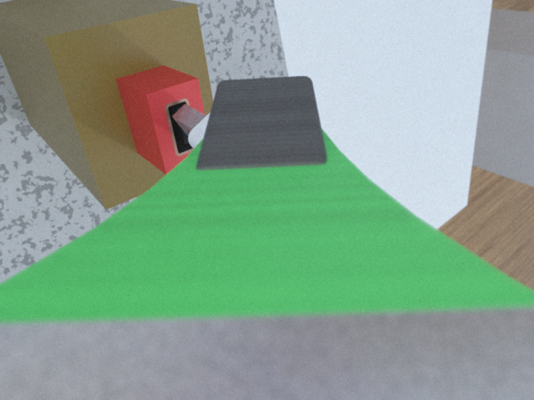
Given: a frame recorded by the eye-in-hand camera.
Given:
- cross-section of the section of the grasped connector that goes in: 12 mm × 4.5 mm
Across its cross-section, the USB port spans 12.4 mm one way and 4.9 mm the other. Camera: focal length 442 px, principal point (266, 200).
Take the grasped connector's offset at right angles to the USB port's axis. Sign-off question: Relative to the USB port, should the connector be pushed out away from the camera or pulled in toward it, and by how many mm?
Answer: In toward the camera, 1.2 mm
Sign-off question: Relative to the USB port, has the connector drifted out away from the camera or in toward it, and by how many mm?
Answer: Out away from the camera, 1.2 mm
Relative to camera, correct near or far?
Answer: Near
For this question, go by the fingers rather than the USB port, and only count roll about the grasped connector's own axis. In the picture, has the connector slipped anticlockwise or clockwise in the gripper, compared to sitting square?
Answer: anticlockwise
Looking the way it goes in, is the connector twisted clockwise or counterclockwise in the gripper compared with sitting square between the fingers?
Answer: It's twisted counterclockwise in the gripper.
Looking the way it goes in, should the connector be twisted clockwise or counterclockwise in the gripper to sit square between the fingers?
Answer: It should be twisted clockwise in the gripper.
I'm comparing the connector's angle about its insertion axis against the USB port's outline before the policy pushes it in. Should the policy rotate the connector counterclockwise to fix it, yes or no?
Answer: No.
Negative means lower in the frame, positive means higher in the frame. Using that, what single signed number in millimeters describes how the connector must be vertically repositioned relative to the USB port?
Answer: -1.4 mm
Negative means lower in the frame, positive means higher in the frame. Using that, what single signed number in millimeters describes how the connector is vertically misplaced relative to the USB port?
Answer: +1.4 mm
